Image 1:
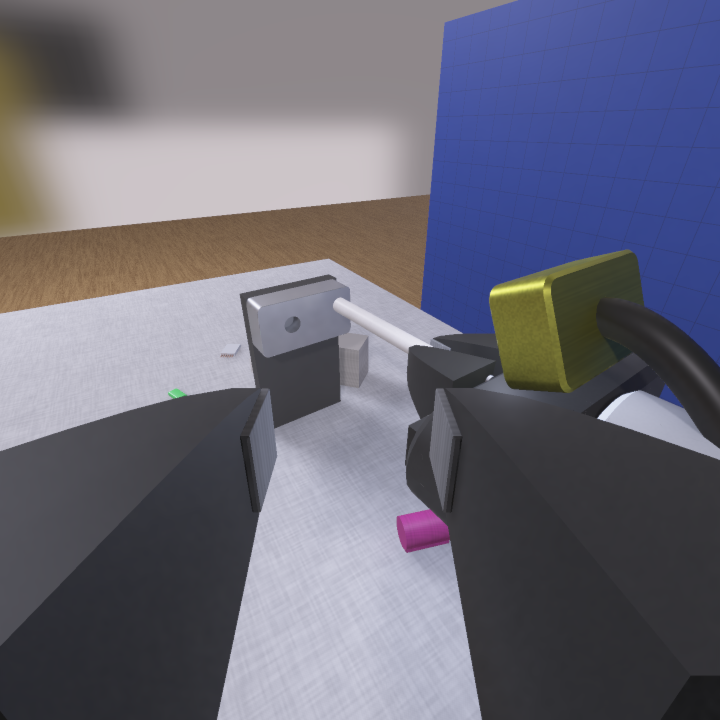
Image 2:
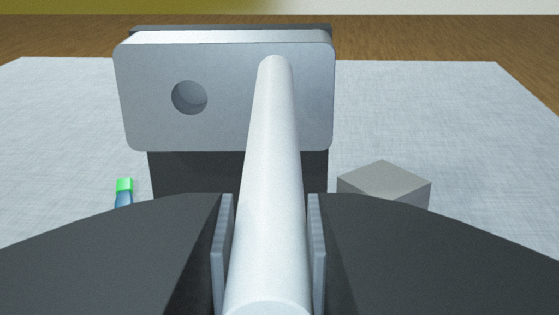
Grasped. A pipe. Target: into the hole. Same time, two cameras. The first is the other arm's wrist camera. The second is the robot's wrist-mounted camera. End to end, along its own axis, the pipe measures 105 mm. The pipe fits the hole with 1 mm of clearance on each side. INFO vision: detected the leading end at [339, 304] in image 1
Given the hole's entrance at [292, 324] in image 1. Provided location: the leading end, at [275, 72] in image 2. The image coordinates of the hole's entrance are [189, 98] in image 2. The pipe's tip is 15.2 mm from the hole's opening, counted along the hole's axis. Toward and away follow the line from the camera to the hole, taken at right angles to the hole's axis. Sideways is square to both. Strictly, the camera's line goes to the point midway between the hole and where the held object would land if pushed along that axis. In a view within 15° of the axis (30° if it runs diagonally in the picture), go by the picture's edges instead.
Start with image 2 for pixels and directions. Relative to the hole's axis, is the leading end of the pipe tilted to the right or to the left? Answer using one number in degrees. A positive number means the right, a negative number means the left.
-1
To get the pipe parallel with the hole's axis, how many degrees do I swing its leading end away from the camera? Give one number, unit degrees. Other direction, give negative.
-1
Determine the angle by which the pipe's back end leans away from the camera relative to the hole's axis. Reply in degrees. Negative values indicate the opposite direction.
-1
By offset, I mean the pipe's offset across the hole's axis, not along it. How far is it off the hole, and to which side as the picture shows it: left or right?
22.6 mm to the right
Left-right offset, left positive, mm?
-22.6 mm
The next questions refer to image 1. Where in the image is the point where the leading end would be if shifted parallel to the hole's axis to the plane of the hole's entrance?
[328, 298]
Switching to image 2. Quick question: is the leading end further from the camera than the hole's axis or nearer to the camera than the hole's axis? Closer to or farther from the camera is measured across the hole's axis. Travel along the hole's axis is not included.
nearer
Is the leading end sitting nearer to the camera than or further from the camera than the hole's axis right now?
nearer
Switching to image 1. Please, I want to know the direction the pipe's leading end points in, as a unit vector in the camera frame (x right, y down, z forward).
[-0.59, -0.41, 0.69]
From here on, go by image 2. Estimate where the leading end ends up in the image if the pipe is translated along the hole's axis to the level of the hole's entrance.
[276, 59]
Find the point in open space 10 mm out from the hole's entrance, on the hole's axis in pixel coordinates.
[183, 108]
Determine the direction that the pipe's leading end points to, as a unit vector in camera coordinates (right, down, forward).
[0.00, -0.43, 0.90]
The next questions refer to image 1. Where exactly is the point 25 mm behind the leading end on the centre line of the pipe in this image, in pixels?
[359, 316]
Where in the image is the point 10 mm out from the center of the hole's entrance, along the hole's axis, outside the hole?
[299, 329]
